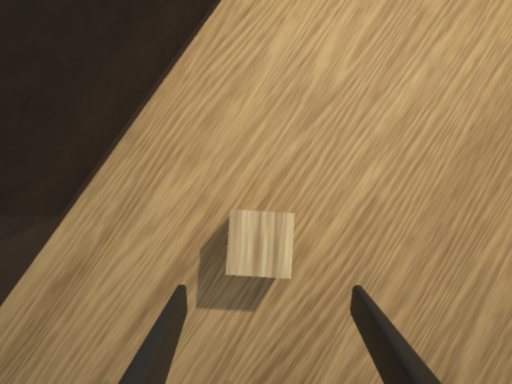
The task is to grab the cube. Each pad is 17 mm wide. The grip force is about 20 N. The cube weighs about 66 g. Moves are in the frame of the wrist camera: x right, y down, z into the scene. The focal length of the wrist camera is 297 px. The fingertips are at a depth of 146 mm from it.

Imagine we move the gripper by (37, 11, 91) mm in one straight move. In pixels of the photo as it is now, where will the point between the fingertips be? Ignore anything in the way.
(311, 271)

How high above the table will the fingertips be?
29 mm

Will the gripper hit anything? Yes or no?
Yes

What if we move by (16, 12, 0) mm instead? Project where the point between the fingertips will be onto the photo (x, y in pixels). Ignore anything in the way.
(302, 323)

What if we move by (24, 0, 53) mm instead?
(301, 269)
